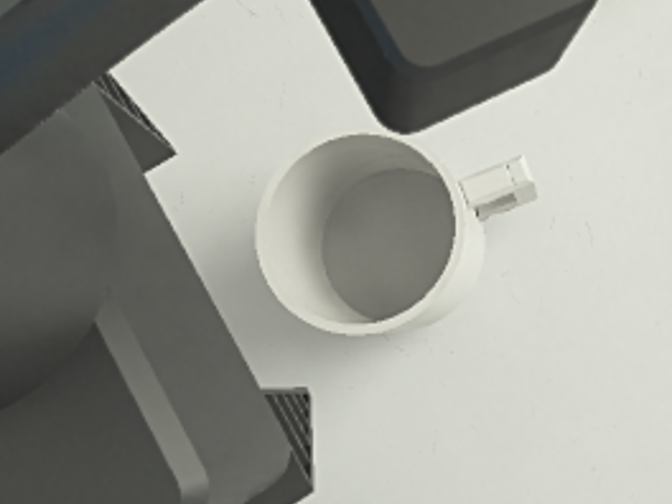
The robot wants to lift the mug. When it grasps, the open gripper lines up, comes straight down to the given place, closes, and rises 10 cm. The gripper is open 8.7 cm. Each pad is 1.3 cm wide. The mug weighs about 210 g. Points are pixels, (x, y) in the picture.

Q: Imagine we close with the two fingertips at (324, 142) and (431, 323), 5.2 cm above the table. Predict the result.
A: It's held firmly, and lifts cleanly.
